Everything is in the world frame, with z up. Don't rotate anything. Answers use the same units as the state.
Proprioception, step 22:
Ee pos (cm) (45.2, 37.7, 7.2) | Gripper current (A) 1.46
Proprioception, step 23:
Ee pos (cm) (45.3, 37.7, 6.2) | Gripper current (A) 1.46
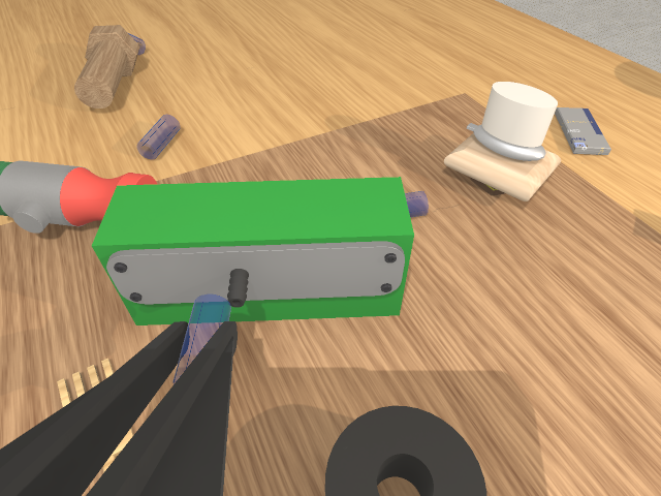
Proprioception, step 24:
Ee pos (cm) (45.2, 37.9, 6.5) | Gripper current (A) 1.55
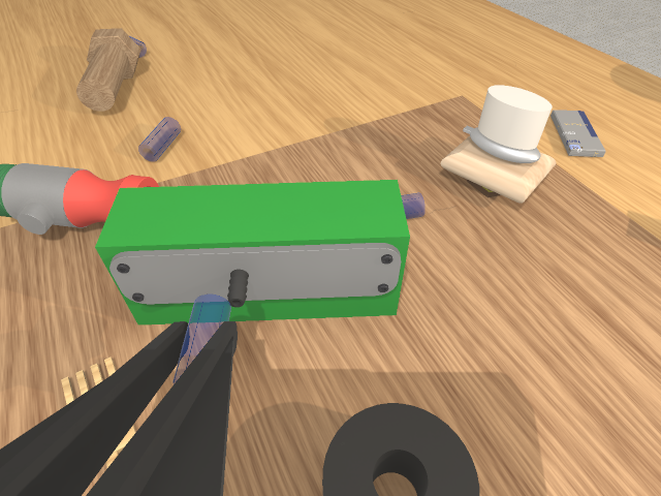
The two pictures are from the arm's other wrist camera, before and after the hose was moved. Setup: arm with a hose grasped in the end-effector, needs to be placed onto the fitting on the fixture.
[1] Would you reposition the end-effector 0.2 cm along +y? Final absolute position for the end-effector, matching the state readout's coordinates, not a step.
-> (45.2, 38.1, 6.5)
